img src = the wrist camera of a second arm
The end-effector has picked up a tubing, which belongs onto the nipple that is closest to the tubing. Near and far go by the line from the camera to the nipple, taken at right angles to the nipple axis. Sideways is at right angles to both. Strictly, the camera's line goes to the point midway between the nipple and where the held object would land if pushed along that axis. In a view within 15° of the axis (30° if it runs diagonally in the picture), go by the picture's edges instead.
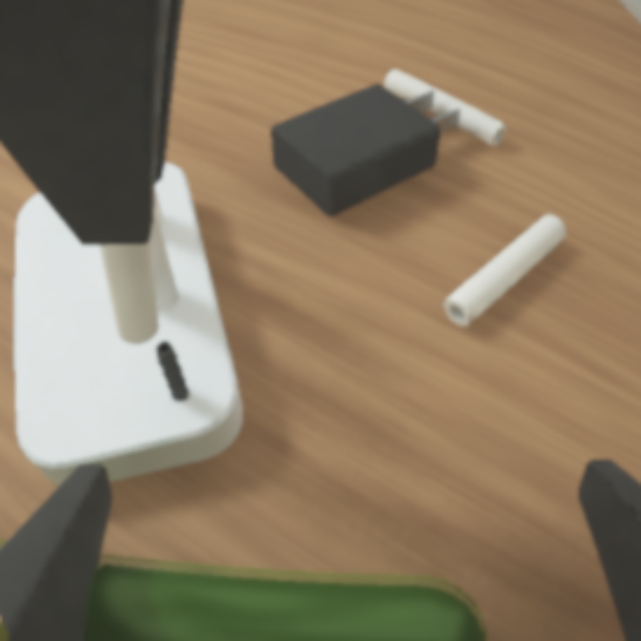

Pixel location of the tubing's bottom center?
(137, 327)

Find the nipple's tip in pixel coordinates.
(163, 347)

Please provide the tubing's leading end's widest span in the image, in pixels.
43 px

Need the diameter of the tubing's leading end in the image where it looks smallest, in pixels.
35 px

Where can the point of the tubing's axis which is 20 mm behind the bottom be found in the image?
(126, 259)

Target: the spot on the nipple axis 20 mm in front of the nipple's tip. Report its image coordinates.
(141, 282)

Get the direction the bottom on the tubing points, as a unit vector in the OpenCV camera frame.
[-0.09, 0.54, 0.83]

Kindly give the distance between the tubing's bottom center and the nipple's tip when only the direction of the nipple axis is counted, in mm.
3.3 mm

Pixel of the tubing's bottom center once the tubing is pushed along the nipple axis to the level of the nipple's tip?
(141, 337)

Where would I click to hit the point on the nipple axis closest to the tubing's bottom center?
(160, 338)

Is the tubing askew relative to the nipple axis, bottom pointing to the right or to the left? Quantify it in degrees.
left, 7 degrees

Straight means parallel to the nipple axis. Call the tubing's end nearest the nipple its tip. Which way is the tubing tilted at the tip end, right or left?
Left

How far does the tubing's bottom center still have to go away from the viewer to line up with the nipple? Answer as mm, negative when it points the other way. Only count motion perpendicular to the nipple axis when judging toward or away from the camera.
-4.4
